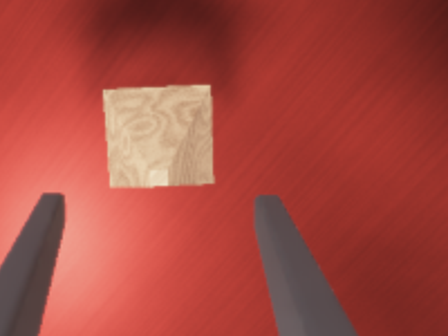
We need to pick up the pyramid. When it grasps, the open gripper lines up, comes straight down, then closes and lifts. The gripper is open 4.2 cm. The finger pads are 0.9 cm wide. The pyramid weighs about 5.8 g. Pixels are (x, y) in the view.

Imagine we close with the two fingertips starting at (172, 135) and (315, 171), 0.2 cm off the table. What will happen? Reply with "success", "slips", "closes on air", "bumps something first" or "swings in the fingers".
bumps something first
